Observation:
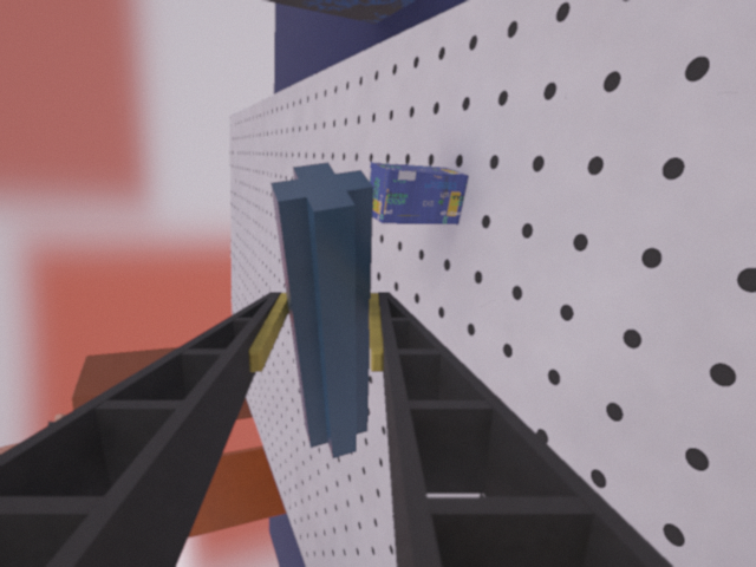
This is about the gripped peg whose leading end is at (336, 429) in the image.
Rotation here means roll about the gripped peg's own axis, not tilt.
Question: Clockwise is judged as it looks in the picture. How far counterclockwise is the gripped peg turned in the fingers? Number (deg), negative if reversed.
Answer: 18
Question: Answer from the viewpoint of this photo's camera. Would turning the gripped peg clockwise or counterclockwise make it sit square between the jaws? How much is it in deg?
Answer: 18° clockwise
